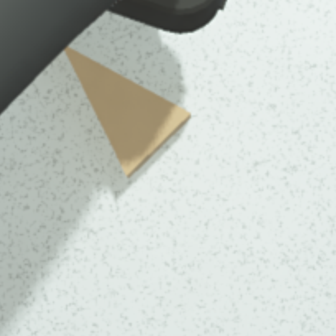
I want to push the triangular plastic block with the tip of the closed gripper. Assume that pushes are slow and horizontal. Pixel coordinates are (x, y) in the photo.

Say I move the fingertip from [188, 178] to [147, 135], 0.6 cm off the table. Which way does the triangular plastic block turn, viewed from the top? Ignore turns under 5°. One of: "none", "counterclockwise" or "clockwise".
none
